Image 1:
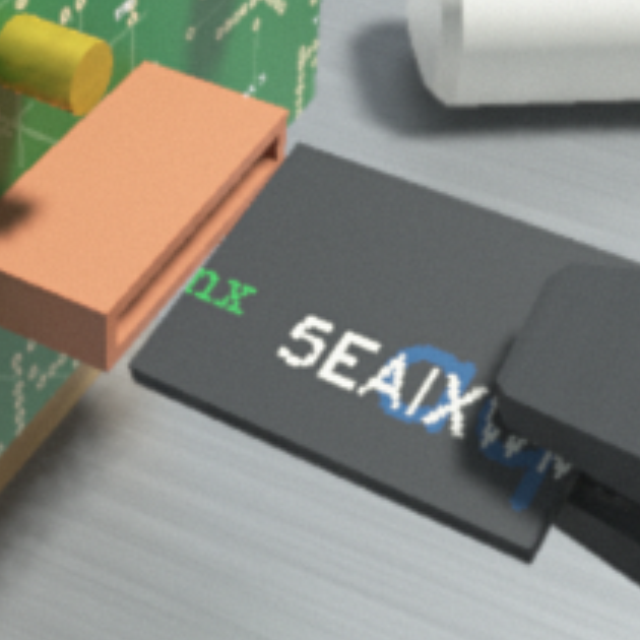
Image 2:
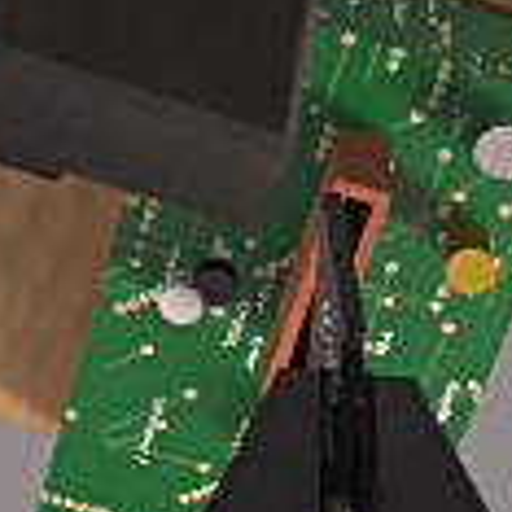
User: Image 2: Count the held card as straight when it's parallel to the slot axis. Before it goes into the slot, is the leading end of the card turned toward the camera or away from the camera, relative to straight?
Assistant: away
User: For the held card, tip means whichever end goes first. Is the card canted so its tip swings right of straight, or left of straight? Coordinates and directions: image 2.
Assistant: Left
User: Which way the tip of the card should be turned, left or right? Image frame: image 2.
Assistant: It should be turned to the right.
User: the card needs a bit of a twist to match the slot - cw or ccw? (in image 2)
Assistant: cw
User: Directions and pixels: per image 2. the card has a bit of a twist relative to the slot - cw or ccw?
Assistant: ccw
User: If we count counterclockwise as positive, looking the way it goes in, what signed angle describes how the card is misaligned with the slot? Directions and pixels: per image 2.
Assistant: 13°
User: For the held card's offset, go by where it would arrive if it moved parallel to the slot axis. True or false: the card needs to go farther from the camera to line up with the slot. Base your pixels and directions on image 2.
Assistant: True
